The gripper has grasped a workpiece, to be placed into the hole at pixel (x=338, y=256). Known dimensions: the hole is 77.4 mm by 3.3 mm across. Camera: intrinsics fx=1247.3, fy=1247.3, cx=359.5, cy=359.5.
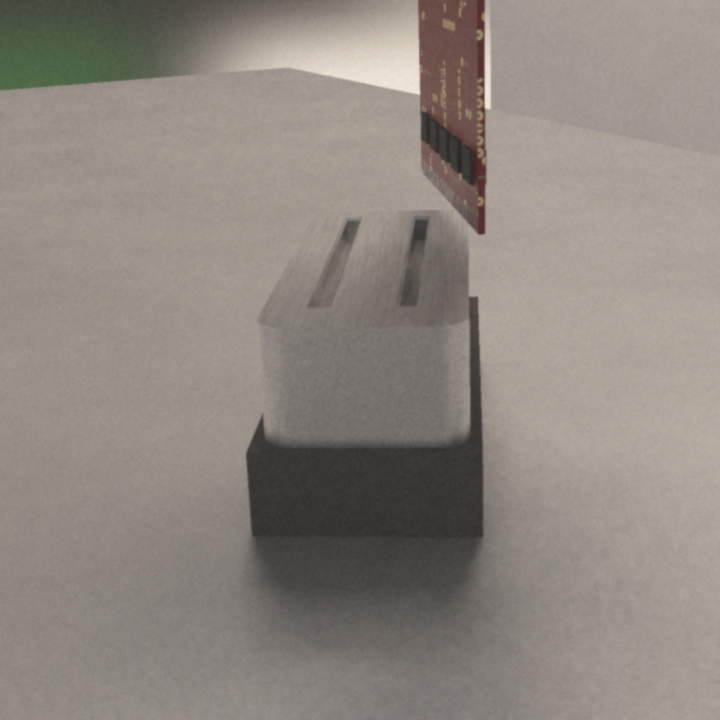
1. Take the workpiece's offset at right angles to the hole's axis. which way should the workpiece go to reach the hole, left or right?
left
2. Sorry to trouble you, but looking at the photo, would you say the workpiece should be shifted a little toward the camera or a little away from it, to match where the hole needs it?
toward
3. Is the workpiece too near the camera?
No
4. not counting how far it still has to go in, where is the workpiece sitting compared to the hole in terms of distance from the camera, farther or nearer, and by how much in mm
farther, 31 mm
